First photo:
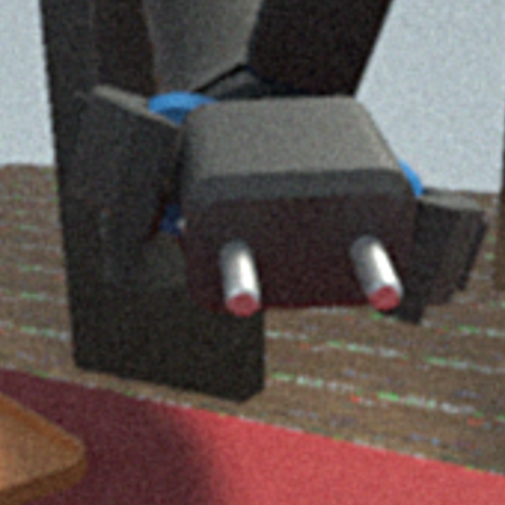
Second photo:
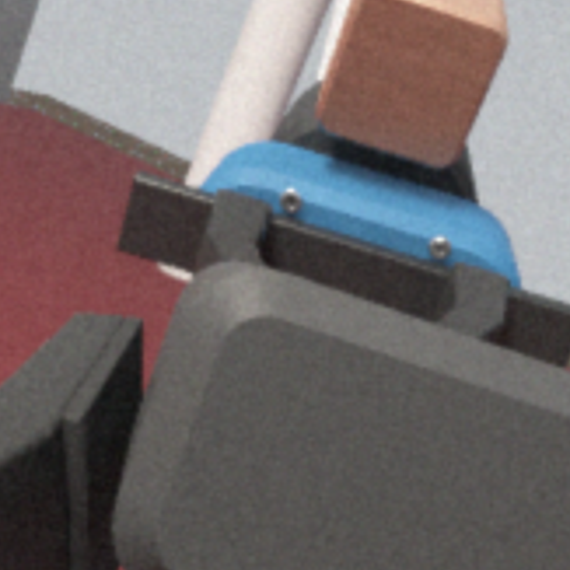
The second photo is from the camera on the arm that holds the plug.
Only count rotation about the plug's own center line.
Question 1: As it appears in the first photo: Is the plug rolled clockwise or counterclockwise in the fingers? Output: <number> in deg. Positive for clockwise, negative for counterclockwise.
-16
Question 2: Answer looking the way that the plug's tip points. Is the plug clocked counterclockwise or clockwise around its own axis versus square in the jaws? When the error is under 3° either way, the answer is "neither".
clockwise
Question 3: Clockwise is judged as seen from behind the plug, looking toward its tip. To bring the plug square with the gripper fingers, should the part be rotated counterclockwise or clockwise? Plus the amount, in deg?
16° counterclockwise
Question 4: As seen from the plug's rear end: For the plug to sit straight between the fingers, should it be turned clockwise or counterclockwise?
counterclockwise
